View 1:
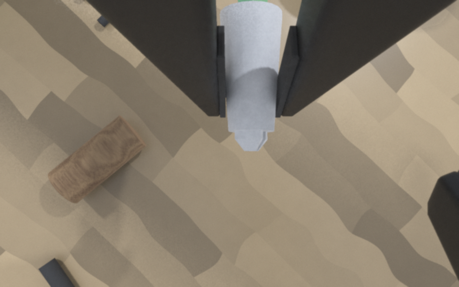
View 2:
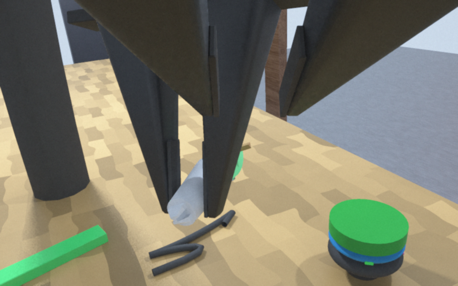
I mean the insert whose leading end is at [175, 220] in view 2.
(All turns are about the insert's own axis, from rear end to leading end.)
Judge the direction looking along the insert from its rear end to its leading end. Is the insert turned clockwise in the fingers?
yes
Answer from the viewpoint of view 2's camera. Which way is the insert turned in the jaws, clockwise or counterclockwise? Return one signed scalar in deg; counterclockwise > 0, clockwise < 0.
+19
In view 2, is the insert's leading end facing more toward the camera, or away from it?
toward
